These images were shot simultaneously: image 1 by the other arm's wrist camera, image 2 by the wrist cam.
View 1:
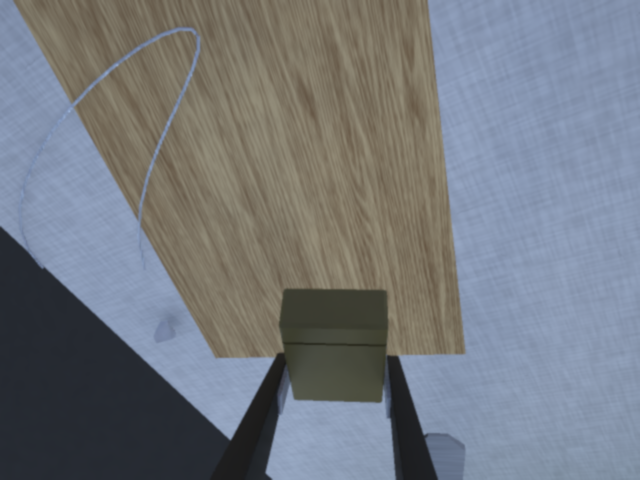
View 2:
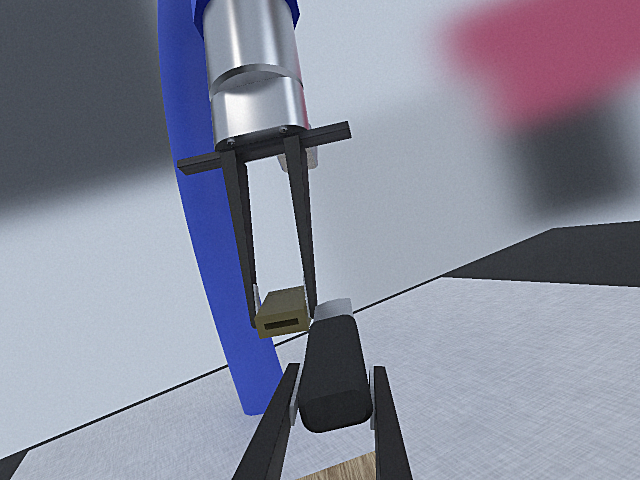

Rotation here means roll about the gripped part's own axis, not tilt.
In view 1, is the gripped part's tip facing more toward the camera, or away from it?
Toward
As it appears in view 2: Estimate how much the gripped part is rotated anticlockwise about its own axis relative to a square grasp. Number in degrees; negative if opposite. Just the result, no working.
14.6
